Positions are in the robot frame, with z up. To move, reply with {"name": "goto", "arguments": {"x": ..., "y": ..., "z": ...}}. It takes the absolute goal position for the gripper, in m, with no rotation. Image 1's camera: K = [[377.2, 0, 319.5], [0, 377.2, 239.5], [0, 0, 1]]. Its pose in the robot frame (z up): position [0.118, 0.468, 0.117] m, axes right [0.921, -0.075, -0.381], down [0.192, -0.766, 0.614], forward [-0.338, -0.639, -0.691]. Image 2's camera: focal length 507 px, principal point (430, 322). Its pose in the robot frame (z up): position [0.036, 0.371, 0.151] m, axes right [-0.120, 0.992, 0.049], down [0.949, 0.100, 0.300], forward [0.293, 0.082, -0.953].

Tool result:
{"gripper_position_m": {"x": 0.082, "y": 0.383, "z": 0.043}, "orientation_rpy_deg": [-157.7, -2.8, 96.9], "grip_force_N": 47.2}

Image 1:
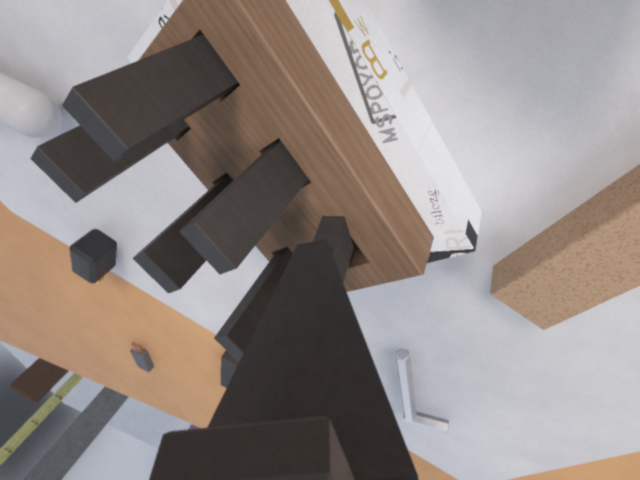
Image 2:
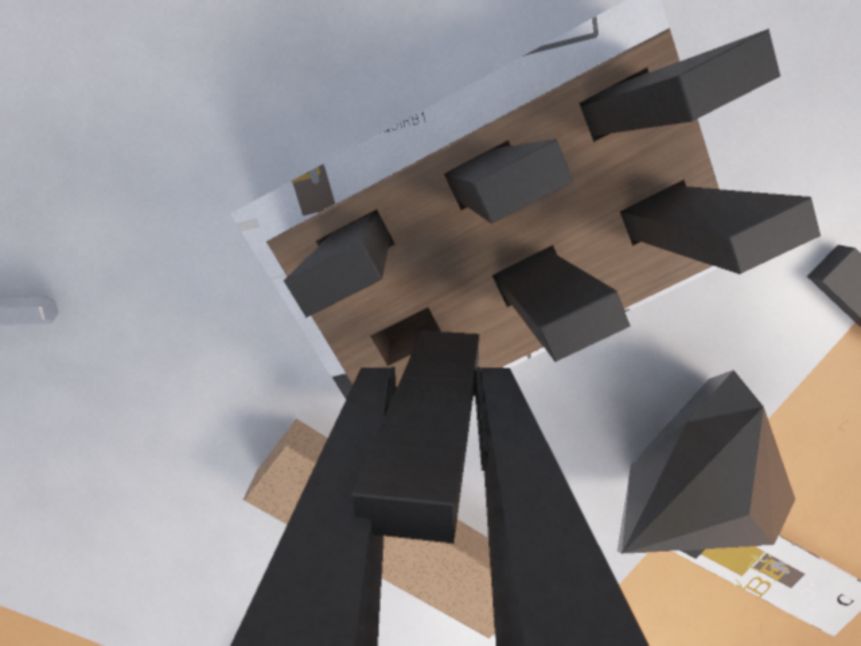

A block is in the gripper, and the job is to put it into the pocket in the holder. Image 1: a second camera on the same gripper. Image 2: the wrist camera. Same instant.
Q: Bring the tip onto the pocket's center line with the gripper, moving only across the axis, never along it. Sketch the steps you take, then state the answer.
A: Now at {"x": 0.082, "y": 0.383, "z": 0.043}
Move by {"x": 0.001, "y": -0.011, "z": 0.000}
x: 0.082 + 0.001 = 0.083
y: 0.383 - 0.011 = 0.372
z: 0.043 + 0.000 = 0.043
So: {"name": "goto", "arguments": {"x": 0.083, "y": 0.372, "z": 0.043}}
